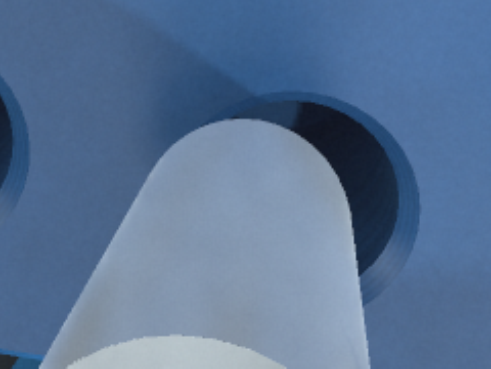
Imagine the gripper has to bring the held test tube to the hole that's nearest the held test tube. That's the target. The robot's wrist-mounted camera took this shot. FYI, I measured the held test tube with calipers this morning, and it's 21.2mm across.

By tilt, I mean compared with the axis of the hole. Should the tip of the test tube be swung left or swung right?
It should be swung left.
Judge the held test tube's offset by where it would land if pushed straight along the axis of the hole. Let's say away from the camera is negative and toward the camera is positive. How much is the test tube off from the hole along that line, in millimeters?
+3.5 mm
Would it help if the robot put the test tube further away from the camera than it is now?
Yes
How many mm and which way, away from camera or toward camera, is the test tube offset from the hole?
3.5 mm toward the camera.
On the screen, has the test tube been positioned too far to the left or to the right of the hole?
It has been positioned too far to the left.
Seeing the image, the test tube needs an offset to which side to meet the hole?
The right
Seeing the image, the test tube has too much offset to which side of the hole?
The left
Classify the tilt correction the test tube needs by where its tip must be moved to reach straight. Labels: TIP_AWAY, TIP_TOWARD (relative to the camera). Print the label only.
TIP_TOWARD
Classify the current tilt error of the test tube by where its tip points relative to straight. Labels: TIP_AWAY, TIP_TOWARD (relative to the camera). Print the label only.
TIP_AWAY
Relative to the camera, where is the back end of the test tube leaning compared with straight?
Toward the camera
